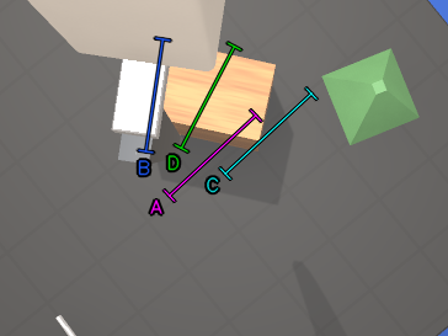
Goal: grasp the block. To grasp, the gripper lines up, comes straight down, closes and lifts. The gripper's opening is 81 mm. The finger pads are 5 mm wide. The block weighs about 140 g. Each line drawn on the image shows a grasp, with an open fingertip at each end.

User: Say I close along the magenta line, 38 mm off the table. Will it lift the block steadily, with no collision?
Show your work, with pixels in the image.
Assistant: Open fingertips: (169, 195) and (255, 115)
Way in: a finger hits the block at (254, 107).
Answer: No
